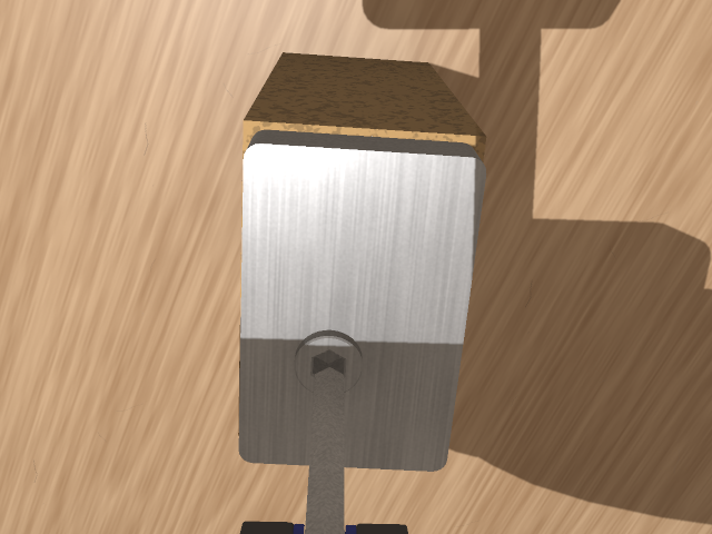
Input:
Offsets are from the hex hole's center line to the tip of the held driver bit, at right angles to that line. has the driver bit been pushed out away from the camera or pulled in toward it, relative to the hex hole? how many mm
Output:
pushed out away from the camera, 2.0 mm
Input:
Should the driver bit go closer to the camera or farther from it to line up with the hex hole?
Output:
Closer
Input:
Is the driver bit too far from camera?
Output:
Yes
